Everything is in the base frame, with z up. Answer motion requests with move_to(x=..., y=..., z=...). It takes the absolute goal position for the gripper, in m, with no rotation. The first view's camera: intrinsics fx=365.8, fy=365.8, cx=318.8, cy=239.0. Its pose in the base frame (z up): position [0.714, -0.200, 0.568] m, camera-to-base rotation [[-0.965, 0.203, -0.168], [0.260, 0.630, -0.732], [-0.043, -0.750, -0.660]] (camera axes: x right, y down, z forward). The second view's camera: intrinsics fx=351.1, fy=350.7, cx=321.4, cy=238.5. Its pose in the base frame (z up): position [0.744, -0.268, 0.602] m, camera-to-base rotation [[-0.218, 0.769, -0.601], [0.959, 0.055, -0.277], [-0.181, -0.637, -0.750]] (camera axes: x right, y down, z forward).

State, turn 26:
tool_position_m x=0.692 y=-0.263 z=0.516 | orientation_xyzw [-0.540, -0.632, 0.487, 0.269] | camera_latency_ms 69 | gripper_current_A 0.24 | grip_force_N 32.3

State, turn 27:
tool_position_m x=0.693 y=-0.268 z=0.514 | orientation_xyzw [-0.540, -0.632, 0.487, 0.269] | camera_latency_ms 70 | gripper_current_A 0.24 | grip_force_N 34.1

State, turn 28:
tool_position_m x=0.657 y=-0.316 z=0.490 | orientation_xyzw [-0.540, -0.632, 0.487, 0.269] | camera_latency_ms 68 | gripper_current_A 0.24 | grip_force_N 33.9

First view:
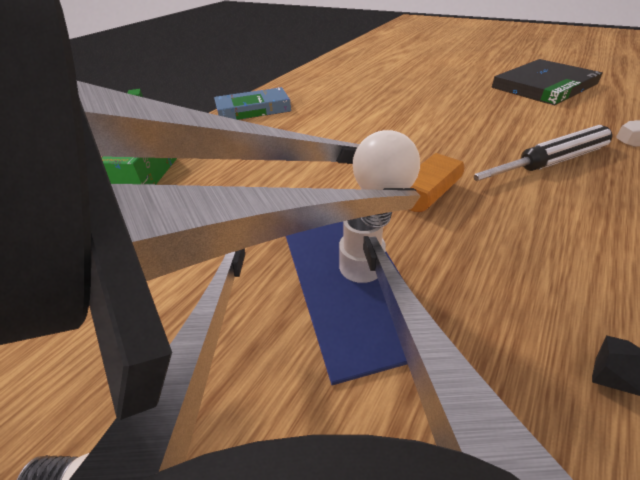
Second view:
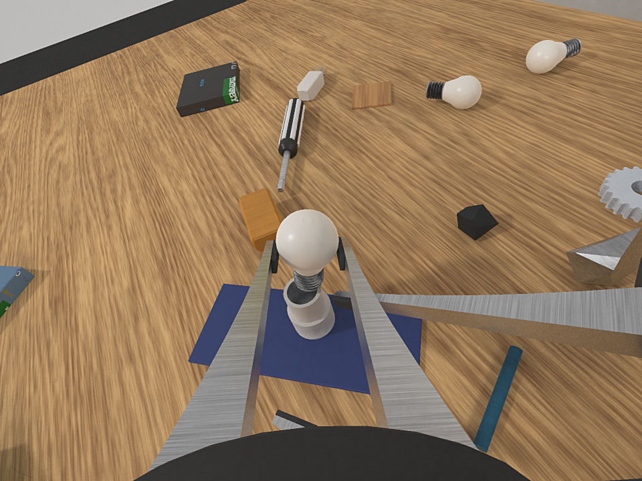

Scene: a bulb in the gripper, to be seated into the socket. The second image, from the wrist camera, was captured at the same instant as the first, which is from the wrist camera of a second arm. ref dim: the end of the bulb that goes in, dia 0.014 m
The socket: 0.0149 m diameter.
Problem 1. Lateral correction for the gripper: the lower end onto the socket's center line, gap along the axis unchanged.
move_to(x=0.661, y=-0.319, z=0.490)
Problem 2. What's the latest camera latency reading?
68 ms
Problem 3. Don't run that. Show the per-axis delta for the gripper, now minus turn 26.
x=-0.035 y=-0.053 z=-0.026
